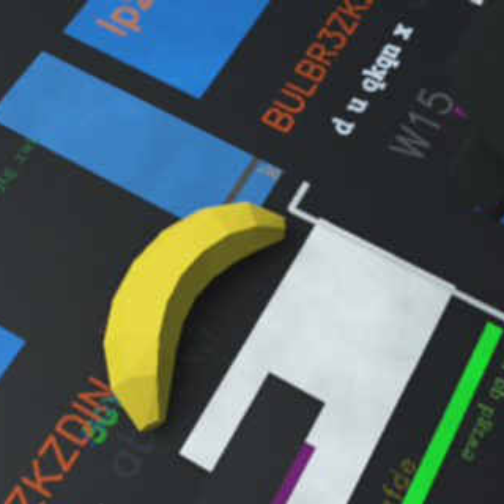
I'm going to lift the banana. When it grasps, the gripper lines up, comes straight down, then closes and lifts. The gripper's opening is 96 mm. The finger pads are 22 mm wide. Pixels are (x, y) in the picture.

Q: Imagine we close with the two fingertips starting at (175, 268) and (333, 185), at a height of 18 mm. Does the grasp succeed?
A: No.
